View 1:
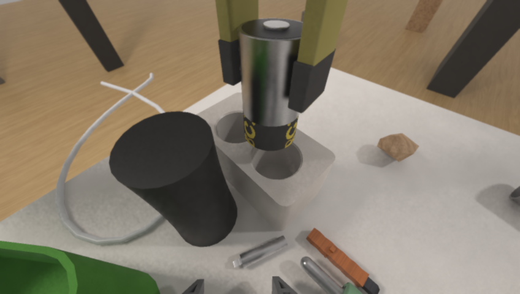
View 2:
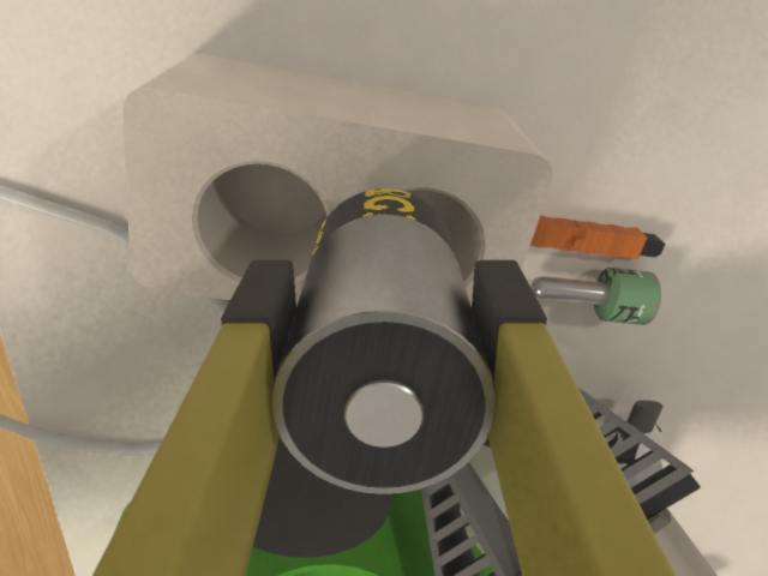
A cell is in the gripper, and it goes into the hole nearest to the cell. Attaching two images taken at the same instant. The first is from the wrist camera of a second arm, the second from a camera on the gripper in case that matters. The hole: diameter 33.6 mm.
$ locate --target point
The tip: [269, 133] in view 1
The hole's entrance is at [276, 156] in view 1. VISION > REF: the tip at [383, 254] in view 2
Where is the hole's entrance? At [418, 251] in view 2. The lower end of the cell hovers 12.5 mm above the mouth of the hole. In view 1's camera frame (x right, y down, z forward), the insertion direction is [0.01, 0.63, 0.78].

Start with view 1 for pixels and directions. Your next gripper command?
Tilt the cell's back end 5.4° to the near side, pivoting on its tip. Move the cell 5.4 mm right and 9.7 mm to the near side. Then guide it straight in.

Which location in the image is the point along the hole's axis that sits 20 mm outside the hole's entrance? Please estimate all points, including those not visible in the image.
[277, 137]

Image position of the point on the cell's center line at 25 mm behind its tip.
[271, 99]

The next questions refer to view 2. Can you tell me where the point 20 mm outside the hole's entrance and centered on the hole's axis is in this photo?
[425, 289]

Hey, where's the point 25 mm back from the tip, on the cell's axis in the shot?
[383, 301]

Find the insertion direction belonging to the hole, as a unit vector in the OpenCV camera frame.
[-0.04, -0.51, 0.86]

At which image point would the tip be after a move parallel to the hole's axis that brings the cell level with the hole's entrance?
[382, 232]

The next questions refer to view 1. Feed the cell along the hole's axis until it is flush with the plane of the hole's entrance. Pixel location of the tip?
[269, 145]
